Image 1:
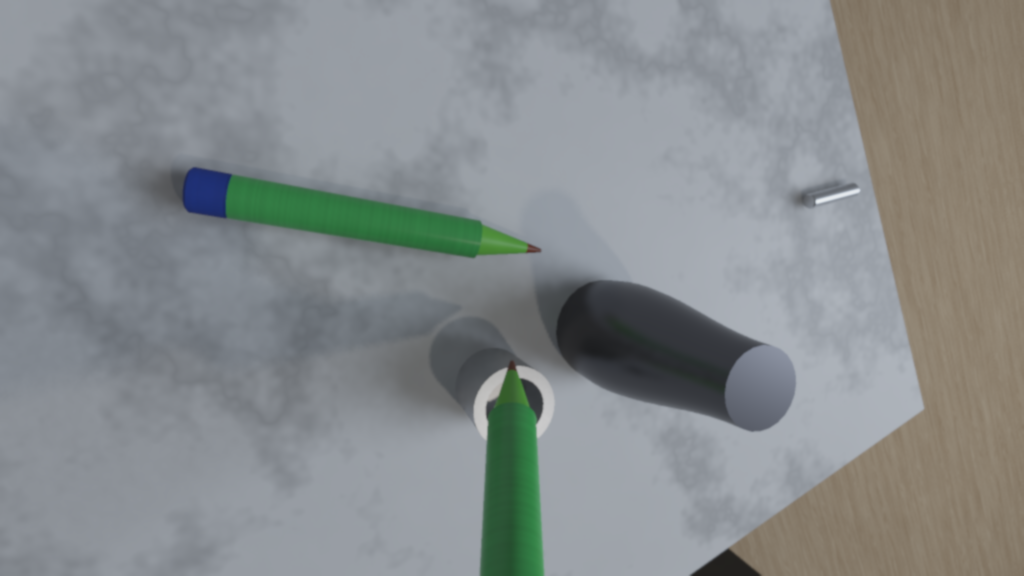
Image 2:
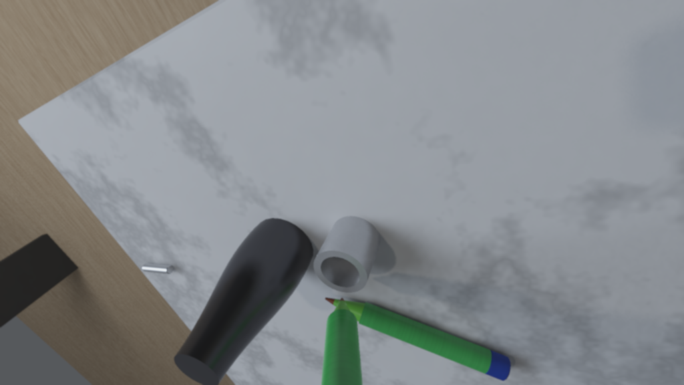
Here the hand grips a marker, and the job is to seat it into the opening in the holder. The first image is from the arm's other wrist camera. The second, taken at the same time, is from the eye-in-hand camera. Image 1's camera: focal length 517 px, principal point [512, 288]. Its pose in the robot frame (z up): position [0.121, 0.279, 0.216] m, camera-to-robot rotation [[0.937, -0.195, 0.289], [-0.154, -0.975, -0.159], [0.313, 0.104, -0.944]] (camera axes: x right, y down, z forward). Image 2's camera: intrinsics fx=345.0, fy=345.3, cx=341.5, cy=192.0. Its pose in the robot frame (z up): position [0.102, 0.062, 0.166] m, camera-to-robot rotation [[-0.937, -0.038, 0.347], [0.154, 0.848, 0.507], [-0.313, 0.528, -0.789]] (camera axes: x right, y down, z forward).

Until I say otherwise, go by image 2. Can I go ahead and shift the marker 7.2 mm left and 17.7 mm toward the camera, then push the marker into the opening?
Not yet. Swing the marker's rear end 9 degrees left and 30 degrees away from the camera, pivoting on its leading end. Then make that move, and slide it straight in.
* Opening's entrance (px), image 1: [515, 407]
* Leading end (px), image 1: [512, 361]
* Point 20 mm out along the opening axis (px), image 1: [533, 426]
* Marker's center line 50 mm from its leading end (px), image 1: [512, 473]
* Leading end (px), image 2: [341, 298]
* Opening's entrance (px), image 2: [339, 272]
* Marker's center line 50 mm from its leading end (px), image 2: [341, 347]
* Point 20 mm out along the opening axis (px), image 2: [327, 299]
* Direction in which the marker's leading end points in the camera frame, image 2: [0.00, -0.13, 0.99]
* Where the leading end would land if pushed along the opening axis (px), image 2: [343, 295]
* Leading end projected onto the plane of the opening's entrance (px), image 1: [509, 360]
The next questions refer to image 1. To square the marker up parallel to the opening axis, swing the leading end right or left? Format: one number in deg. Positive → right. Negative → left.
-16
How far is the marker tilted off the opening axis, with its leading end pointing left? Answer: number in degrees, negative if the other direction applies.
-16
